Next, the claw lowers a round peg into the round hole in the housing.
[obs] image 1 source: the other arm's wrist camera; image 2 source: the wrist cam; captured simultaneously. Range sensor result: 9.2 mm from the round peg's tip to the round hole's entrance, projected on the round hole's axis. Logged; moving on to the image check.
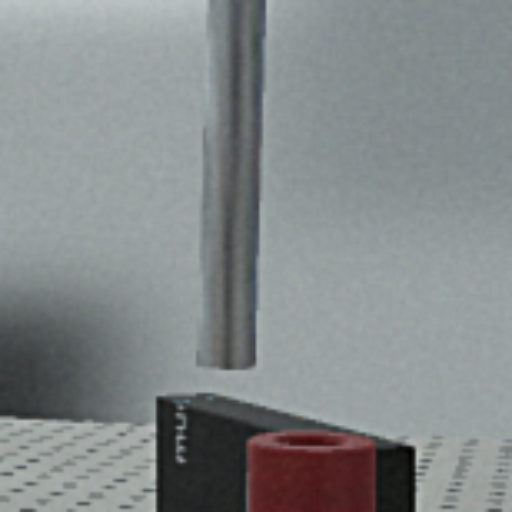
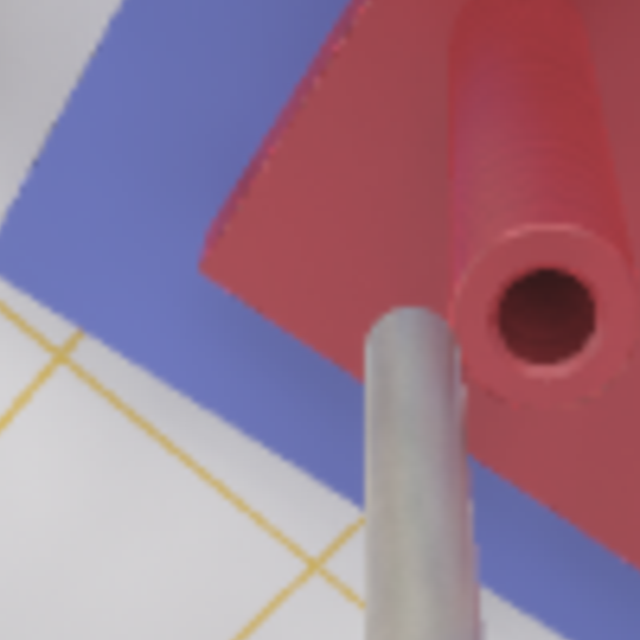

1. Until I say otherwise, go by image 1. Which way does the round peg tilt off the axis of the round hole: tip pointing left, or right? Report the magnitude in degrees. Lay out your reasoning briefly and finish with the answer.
Tip at [225, 366]
30 mm back along its center line: [233, 118]
If it were straight, that would be at [225, 118]
The difference has a component of 7.5 px right
At about 8.37 px/mm, that's 7.5 / 8.37 = 0.9 mm
Its tail end leans asin(0.9 / 30) = 2° that way, so its tip points left
=> Left, 2 deg

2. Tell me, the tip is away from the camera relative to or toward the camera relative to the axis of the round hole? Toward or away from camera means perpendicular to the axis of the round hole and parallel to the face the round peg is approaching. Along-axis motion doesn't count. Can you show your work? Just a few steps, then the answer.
Image 1: tip at [225, 366], round hole at [311, 440]
Image 2: tip at [412, 353], round hole at [546, 322]
Let g be the gap along the axis, d the offset away from image 1's camera, and s the offset to the right in image 1
s ≈ -10.3 mm
In image 1 it looks 8.7 mm out along the axis: 0.99 g + 0.16 d = 8.7
In image 2 it looks 1.0 mm out along the axis: 0.39 g - 0.8 d + 0.46 s = 1.0
Solving: g = 9.2 mm, d = -2.7 mm
=> Toward

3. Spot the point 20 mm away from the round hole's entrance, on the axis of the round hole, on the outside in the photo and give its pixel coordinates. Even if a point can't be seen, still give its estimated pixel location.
[311, 276]

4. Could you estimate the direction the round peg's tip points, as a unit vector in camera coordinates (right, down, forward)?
[-0.03, 1.00, 0.02]

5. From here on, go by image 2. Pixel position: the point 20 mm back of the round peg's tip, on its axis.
[417, 483]

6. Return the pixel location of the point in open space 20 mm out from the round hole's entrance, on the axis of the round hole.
[559, 438]

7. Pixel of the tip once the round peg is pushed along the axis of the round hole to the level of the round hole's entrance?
[414, 302]

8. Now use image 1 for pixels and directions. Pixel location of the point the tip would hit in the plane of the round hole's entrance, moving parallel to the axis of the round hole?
[225, 442]

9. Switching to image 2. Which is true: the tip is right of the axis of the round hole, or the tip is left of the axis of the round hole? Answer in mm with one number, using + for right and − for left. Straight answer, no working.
-10.5

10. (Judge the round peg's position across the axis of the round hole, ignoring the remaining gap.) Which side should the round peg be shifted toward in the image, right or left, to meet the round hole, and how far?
Right, 10.5 mm

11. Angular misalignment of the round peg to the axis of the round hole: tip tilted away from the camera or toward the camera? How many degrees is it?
Toward, 1 deg
